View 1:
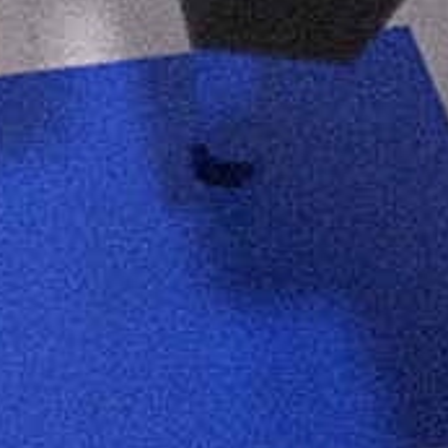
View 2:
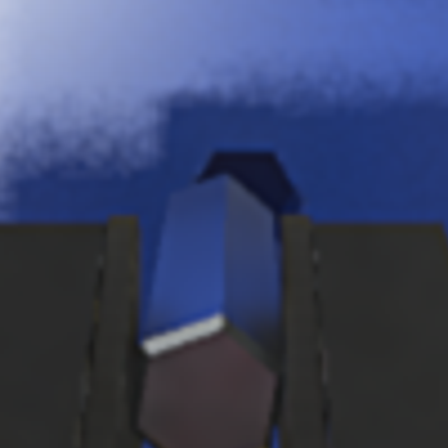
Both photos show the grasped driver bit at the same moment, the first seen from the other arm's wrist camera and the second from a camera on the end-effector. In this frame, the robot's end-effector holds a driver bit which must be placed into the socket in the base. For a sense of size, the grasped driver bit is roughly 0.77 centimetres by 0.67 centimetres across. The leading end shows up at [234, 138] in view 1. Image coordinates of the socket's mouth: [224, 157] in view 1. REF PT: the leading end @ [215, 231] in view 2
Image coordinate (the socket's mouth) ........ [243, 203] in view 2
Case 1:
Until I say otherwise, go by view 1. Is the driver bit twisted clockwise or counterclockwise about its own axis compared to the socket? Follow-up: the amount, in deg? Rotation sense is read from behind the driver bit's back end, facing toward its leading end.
20 degrees counterclockwise

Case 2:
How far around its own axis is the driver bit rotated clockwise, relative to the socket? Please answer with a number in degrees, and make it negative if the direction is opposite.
-20

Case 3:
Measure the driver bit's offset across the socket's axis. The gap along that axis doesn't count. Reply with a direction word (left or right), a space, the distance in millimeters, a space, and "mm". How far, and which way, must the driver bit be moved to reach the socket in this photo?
left 1.0 mm

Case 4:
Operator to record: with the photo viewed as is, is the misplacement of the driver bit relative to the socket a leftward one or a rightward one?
Rightward

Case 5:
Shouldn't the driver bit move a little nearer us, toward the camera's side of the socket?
No

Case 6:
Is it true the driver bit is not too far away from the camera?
Yes
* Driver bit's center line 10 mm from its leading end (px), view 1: [235, 74]
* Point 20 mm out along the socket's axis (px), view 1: [230, 34]
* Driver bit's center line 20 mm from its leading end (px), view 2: [211, 308]
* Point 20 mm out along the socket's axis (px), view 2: [236, 278]
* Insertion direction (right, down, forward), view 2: [0.03, 0.00, 1.00]
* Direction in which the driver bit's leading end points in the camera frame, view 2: [0.00, 0.02, 1.00]
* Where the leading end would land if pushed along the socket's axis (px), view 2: [218, 212]
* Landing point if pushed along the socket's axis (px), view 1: [233, 169]

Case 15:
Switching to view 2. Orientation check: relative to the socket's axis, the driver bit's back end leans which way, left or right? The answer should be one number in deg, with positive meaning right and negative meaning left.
1

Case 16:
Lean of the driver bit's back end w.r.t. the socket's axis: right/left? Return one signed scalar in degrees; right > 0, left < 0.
1
